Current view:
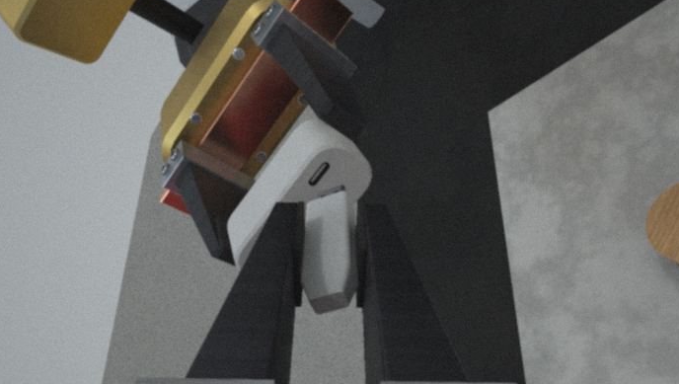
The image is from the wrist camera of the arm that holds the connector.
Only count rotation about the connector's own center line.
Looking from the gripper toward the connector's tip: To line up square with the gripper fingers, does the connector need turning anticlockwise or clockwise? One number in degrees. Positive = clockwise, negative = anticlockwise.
+22
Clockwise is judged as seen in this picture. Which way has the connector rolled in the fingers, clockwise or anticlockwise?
anticlockwise
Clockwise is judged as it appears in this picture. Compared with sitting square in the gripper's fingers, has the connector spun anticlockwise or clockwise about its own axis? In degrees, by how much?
22° anticlockwise
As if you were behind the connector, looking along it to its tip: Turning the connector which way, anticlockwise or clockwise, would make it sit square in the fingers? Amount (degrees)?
22° clockwise
